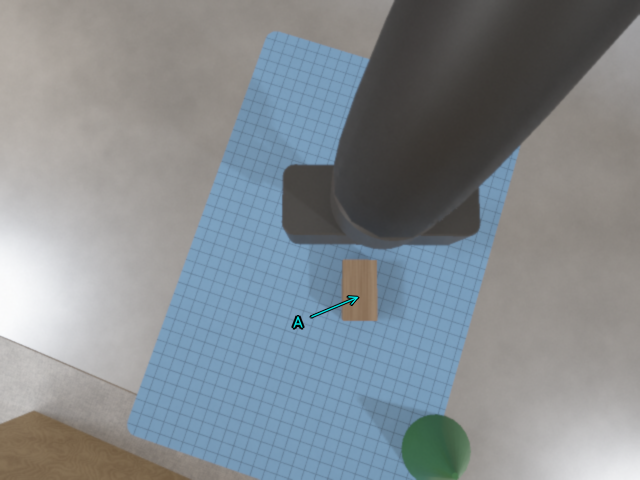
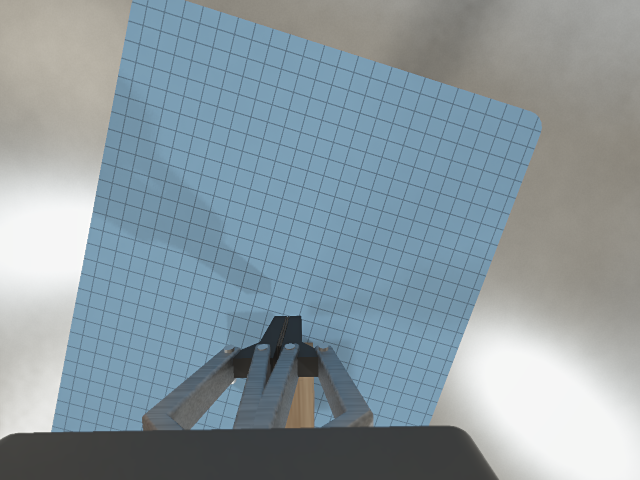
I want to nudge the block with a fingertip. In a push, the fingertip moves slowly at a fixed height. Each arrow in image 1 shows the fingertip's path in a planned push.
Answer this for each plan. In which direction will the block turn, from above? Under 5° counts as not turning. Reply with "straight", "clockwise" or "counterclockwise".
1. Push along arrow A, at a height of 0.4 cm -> counterclockwise
